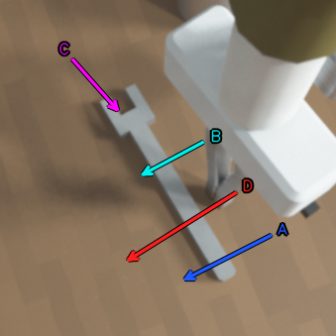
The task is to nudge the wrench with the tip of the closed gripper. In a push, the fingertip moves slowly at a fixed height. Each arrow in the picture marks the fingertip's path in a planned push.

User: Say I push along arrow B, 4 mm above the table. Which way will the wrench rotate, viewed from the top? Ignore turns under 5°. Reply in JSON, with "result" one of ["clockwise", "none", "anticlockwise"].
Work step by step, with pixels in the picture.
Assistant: The push goes from (202, 142) to (143, 174).
In the picture, it goes mostly left.
The center of mass is at (166, 175).
The push's line passes above the center of mass.
Pushing left, above the center of mass, turns it counterclockwise.
Answer: {"result": "anticlockwise"}
